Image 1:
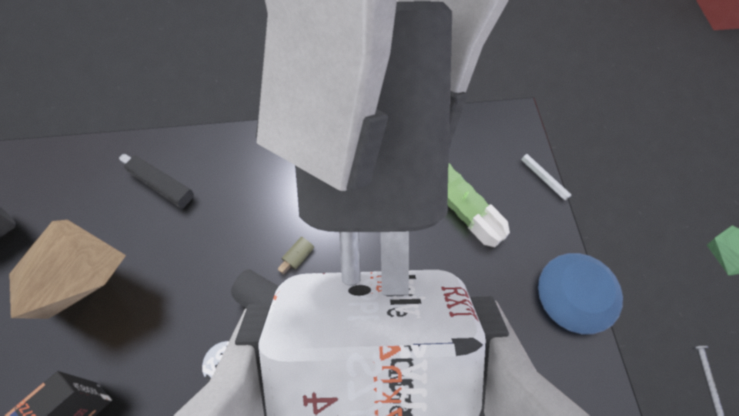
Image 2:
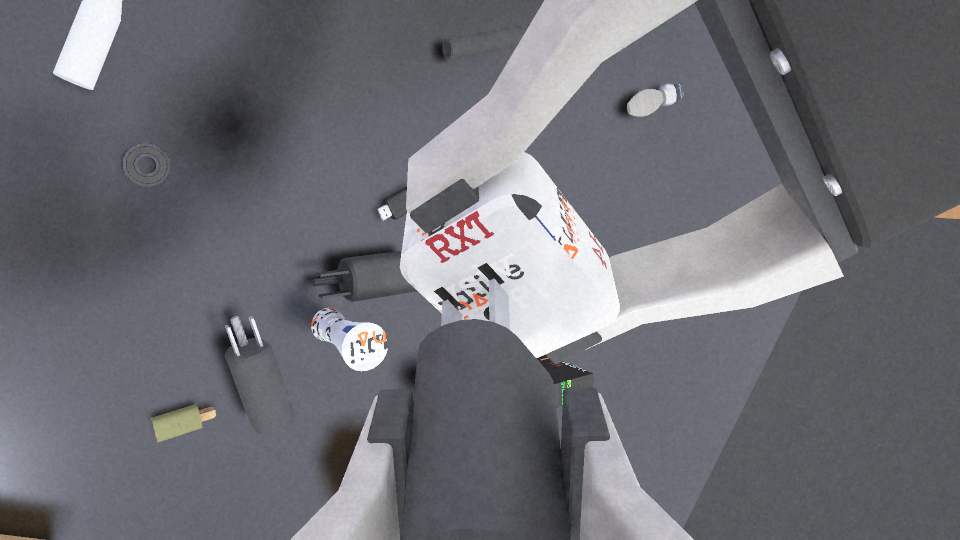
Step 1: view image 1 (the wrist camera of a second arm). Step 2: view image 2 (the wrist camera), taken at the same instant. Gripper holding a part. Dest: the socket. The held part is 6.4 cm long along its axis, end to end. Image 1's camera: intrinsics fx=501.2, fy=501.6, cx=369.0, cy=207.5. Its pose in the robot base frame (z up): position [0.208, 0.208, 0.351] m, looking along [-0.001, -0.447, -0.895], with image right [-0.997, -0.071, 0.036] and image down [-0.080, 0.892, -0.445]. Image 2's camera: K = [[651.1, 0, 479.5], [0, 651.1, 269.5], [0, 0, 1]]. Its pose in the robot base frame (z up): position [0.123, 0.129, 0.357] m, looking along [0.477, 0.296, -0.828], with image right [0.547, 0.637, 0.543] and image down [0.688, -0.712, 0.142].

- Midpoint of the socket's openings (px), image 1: (383, 289)
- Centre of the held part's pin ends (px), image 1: (374, 281)
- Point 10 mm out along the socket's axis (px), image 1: (382, 252)
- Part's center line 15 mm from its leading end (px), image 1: (373, 225)
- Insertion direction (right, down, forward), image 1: [0.03, 0.94, 0.33]
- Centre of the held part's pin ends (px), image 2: (486, 310)
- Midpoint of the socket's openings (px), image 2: (481, 299)
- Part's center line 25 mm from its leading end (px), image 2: (487, 395)
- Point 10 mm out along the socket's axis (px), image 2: (481, 330)
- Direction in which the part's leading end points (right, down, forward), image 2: [0.00, -0.67, 0.75]
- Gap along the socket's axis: 2.2 mm
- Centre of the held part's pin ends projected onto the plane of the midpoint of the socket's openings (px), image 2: (486, 304)
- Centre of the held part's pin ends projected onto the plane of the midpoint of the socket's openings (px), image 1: (375, 289)
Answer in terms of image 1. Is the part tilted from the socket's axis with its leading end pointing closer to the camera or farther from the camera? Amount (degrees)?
0°
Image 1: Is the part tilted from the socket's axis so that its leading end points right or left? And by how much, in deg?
0°
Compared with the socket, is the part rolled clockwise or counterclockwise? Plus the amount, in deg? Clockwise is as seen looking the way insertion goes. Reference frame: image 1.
4° clockwise
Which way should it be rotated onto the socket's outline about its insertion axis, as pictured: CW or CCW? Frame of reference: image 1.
CCW
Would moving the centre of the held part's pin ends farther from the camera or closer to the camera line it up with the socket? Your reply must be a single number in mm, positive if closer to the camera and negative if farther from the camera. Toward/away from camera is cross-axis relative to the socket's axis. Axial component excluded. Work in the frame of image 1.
-0.1
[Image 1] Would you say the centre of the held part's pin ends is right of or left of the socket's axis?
Left
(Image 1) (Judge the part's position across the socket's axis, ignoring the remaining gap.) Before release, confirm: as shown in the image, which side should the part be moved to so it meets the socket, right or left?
Right
